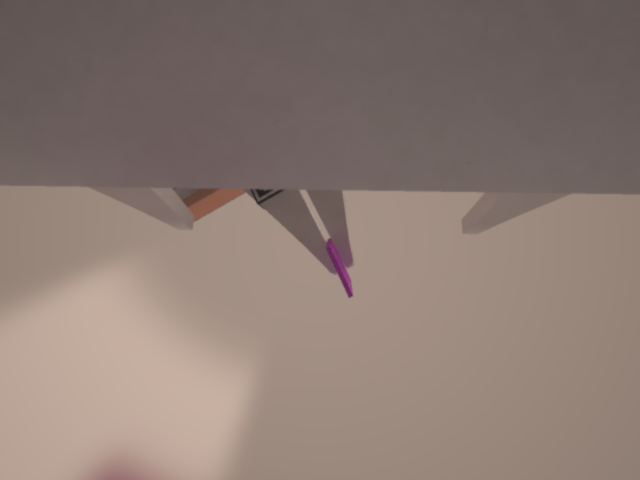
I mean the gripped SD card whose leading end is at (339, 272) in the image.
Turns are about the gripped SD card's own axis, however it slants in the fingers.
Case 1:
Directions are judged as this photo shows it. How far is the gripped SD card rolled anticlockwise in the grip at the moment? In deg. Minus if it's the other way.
-4
